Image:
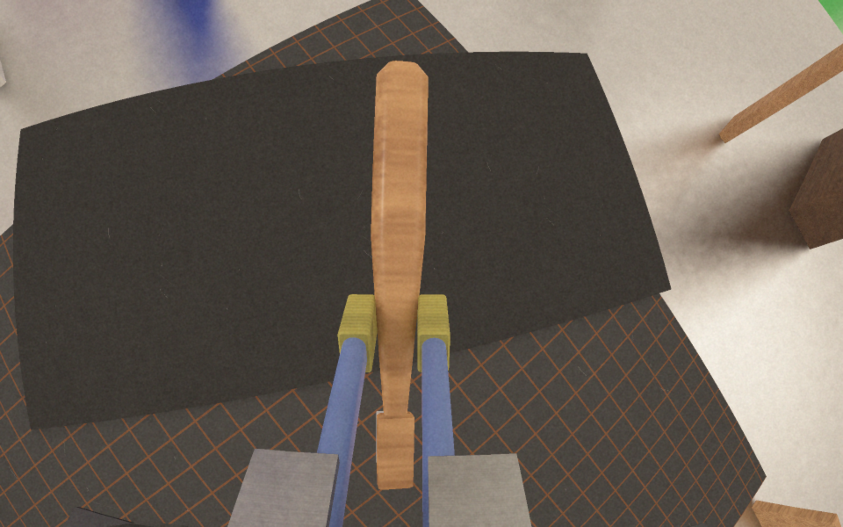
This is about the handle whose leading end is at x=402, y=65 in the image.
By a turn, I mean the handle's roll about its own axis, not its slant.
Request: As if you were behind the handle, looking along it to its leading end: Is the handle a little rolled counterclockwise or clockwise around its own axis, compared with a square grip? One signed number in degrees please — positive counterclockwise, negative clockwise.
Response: -12
